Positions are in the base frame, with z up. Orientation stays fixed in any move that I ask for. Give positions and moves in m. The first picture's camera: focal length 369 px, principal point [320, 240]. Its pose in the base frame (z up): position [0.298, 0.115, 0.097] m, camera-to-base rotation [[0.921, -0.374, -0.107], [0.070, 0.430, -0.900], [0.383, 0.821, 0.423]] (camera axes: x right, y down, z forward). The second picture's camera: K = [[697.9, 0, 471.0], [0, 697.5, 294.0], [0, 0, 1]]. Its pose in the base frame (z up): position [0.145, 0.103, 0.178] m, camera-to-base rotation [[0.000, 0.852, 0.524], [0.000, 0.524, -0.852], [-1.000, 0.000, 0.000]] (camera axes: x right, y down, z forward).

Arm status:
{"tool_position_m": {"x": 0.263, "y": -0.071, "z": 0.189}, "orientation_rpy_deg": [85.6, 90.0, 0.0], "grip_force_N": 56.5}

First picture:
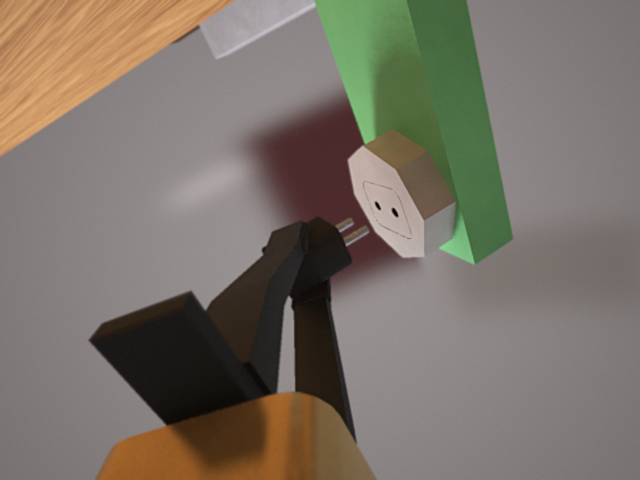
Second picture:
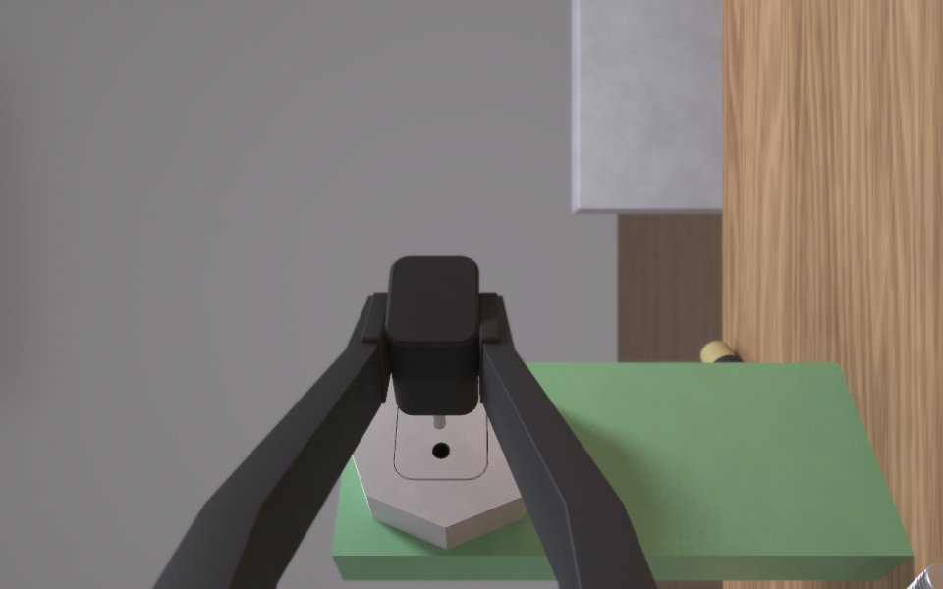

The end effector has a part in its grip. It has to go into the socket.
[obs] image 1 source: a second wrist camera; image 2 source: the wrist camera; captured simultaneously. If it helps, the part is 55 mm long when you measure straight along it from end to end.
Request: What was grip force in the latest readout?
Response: 56.5 N
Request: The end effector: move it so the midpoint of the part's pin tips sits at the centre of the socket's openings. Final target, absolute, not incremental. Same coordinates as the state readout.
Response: {"x": 0.281, "y": -0.077, "z": 0.189}
